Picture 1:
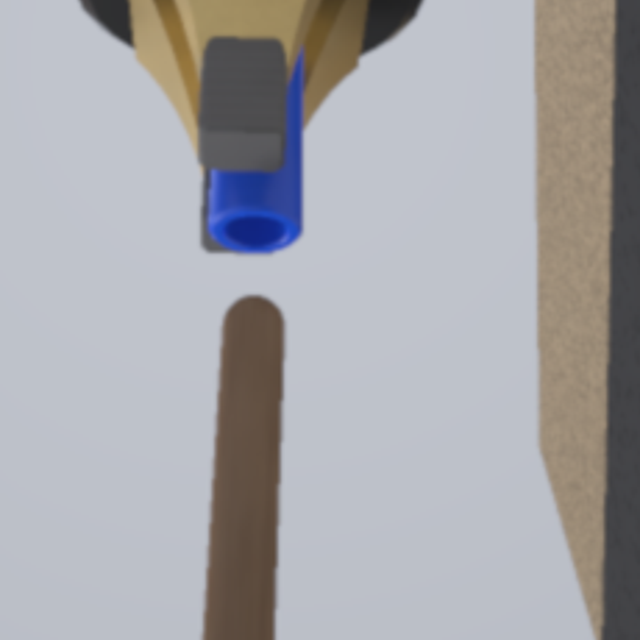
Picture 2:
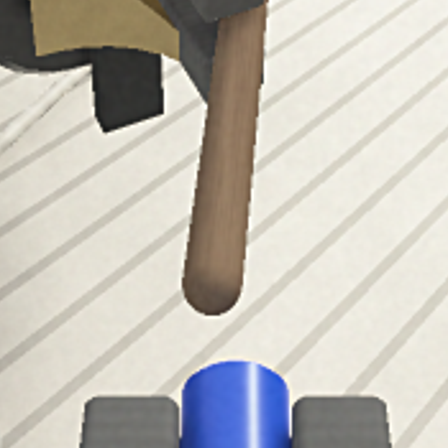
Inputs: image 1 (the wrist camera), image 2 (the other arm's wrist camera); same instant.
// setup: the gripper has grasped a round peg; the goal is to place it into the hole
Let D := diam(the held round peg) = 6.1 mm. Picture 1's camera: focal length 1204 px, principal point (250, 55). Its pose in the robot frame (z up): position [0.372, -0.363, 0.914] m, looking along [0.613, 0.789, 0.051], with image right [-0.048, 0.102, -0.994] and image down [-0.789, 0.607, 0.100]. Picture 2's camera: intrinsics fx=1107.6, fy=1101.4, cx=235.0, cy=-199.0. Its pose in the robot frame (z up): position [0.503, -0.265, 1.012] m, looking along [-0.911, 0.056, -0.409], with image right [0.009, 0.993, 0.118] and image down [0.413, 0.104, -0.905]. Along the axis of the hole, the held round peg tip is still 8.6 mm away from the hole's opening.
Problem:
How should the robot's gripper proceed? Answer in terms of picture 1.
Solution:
Swing the round peg's rear end 5 degrees toward the viewer, pivoting on its leading end. Shift the round peg 3 mm away from the viewer. Then slide it straight in.
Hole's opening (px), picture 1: (255, 232)
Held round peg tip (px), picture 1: (255, 297)
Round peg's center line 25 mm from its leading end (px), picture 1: (241, 572)
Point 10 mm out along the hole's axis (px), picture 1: (253, 322)
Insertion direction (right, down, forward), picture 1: [0.03, -0.79, 0.61]
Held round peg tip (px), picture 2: (209, 309)
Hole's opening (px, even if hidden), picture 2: (235, 391)
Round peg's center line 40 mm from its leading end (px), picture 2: (241, 34)
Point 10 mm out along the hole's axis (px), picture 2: (235, 296)
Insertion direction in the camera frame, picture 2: [0.00, 0.48, -0.88]
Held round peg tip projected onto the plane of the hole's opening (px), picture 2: (207, 391)
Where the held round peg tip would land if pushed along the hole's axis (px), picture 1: (257, 220)
